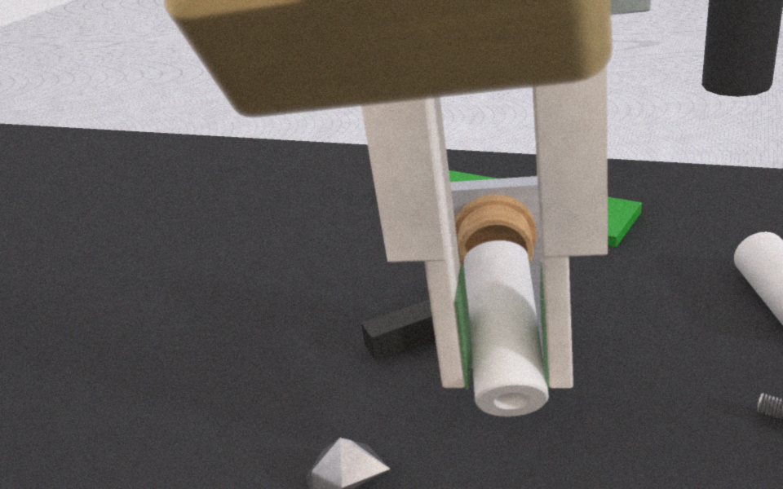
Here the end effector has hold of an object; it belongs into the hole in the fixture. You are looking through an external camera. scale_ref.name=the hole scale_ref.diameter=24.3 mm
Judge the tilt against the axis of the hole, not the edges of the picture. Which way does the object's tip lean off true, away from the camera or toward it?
Toward
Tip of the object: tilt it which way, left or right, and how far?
2° to the right
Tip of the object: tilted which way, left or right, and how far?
2° to the left
